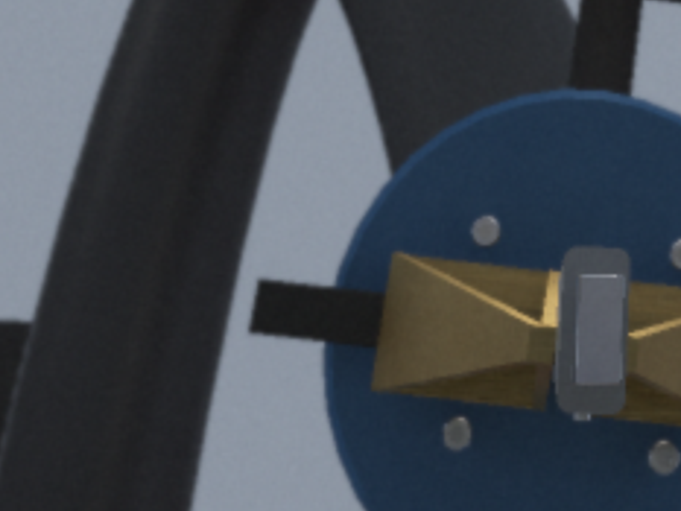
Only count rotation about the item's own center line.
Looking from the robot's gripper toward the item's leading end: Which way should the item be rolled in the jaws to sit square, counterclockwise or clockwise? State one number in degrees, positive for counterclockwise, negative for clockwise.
5
